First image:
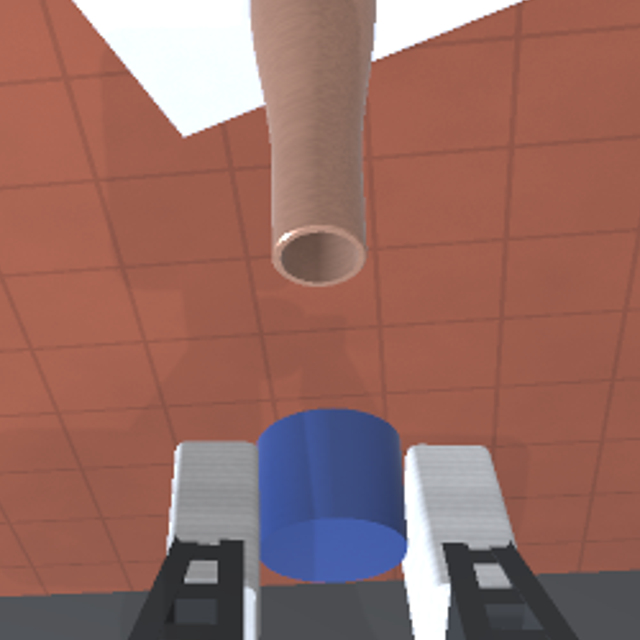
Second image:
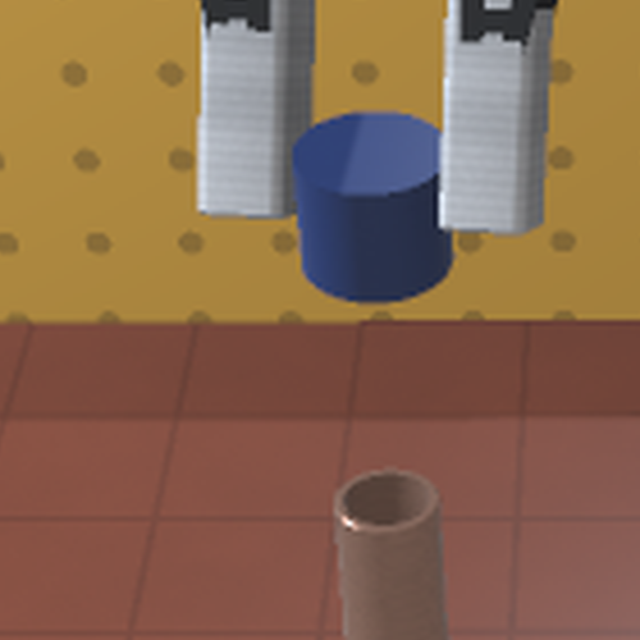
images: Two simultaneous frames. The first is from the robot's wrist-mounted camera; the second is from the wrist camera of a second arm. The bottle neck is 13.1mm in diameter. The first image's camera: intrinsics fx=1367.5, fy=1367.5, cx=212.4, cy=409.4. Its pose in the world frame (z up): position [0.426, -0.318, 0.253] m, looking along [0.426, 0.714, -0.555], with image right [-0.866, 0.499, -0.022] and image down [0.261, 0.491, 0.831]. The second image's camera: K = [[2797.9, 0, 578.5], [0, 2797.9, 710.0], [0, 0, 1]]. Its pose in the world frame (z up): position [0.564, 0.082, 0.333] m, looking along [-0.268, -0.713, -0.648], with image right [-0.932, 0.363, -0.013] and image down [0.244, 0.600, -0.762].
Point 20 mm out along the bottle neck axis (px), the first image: (322, 376)
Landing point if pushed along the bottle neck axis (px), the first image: (322, 245)
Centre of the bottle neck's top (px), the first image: (319, 257)
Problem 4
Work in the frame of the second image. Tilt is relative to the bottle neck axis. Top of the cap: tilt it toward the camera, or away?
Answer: Away
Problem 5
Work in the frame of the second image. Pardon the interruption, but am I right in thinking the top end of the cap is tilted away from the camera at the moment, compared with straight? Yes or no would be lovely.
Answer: No
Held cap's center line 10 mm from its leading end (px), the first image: (331, 516)
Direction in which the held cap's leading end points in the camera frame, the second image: [0.01, 0.73, 0.68]
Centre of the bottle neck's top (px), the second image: (386, 499)
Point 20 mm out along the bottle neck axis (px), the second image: (377, 361)
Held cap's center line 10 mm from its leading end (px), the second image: (373, 187)
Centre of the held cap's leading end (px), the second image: (377, 261)
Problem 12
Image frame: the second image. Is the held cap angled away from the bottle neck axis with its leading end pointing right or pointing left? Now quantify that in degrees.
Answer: 0°
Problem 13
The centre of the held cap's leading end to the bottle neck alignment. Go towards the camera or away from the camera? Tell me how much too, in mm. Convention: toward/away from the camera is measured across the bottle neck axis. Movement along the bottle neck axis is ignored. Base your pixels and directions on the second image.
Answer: Towards, 3 mm
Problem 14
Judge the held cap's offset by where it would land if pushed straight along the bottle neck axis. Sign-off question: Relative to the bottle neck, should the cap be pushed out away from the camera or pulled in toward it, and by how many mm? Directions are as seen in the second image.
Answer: In toward the camera, 3 mm
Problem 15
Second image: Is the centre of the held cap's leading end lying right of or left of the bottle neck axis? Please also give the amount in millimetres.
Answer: Right, 1 mm
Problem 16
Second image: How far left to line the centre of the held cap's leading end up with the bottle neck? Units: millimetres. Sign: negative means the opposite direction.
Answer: +1
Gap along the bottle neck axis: 32 mm
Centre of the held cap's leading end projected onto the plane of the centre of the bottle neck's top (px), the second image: (393, 486)
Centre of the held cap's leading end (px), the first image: (328, 443)
